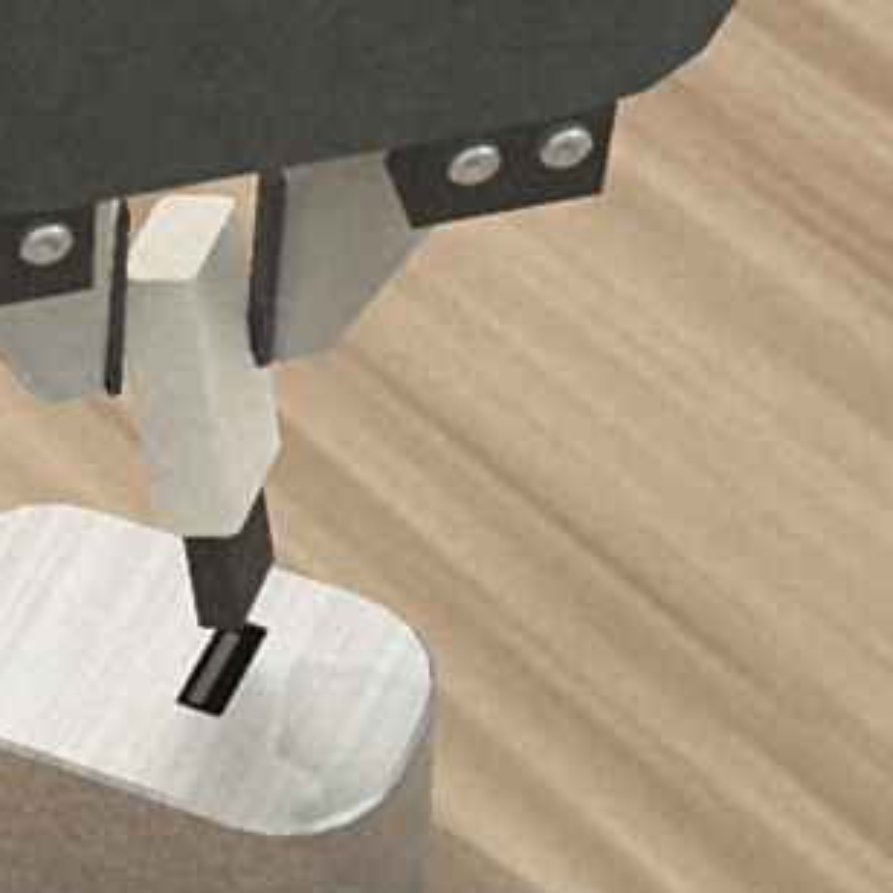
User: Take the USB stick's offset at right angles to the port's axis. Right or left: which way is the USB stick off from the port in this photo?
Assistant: It's off to the right.
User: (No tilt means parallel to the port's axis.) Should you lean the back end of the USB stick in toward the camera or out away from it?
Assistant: toward
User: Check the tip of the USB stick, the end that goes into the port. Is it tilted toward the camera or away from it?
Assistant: Toward the camera
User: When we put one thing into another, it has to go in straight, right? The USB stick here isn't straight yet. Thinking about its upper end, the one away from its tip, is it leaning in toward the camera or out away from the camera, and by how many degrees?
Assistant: Out away from the camera, 14 degrees.
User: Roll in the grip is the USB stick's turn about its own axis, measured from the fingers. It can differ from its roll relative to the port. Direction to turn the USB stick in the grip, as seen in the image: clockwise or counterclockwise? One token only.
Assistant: counterclockwise
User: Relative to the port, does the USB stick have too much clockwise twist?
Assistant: No.
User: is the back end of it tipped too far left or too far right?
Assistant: left
